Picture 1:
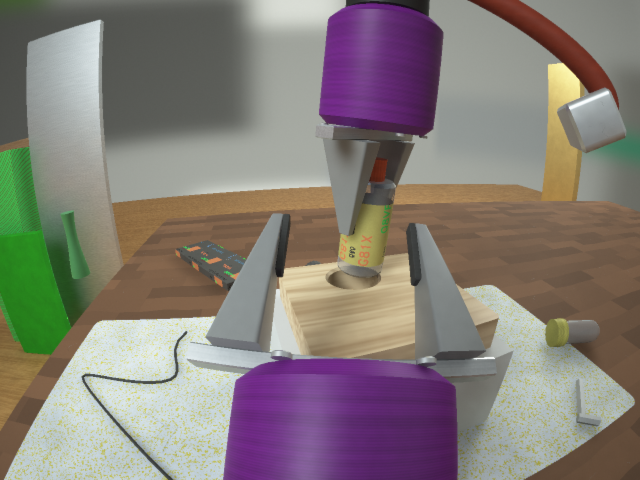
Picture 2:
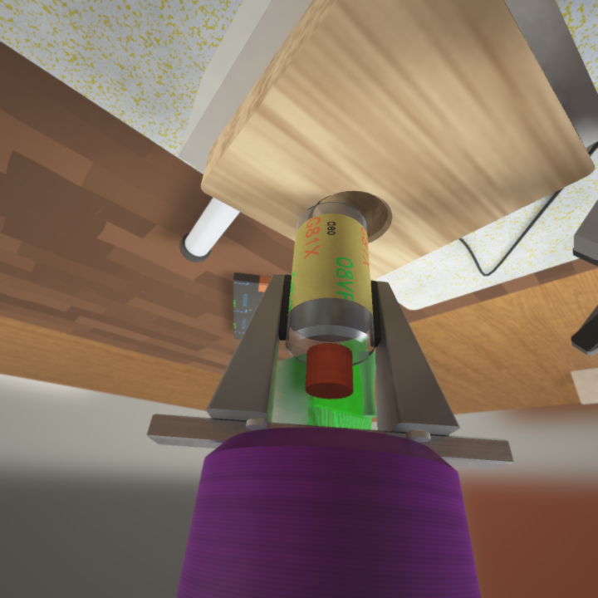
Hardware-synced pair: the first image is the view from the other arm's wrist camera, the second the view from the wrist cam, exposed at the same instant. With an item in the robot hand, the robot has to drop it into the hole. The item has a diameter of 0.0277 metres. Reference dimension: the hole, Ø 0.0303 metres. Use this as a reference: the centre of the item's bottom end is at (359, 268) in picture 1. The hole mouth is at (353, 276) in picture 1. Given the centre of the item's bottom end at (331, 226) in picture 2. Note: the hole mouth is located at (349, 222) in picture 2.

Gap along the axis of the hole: 2.4 mm
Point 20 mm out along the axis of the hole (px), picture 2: (350, 263)
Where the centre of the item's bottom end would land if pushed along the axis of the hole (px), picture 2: (331, 221)
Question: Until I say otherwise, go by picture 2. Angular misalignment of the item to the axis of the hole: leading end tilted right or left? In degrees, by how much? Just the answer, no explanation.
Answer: 1 degree right
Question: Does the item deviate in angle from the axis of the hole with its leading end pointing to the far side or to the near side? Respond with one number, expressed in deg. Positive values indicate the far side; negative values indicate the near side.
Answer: 7
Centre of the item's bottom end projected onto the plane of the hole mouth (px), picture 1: (359, 272)
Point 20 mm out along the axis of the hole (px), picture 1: (354, 245)
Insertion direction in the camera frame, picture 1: [0.01, 0.94, 0.33]
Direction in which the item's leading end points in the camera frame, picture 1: [-0.09, 0.92, 0.37]
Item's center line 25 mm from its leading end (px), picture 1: (365, 230)
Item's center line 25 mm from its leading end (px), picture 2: (330, 275)
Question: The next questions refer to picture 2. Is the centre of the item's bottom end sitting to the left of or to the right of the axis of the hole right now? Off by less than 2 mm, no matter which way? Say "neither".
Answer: Left
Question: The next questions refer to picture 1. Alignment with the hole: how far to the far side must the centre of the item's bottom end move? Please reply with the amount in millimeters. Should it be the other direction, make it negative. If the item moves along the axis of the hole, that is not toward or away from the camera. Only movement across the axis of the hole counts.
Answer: -6.5
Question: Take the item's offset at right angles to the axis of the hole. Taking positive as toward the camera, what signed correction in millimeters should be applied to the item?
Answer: +6.5 mm
